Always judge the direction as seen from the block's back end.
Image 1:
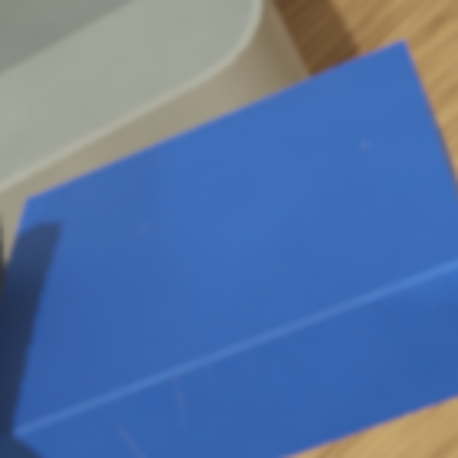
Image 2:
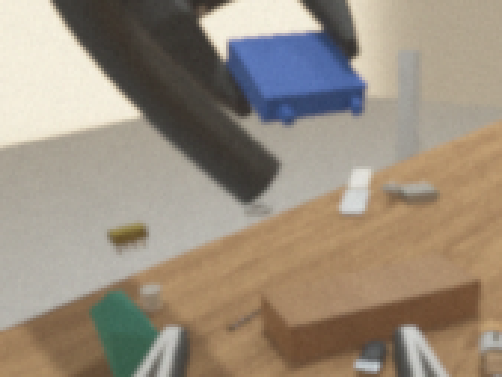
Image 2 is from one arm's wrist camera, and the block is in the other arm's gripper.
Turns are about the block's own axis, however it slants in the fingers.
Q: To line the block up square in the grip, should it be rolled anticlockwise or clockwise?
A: Clockwise
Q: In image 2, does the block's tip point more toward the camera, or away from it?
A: Toward
